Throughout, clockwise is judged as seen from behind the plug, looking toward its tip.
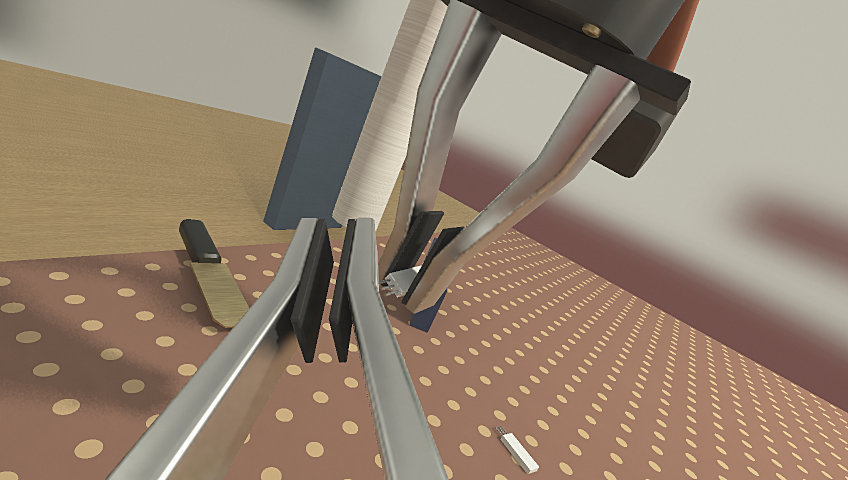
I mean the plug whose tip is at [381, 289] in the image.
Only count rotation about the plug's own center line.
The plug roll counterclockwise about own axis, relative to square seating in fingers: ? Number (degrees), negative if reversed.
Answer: 16
